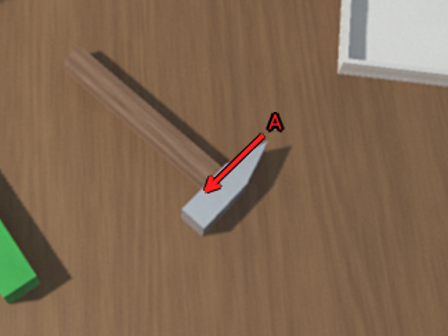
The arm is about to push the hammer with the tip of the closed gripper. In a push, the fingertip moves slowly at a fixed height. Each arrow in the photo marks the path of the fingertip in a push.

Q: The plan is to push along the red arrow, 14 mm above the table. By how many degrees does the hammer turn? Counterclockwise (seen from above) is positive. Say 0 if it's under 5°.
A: 0
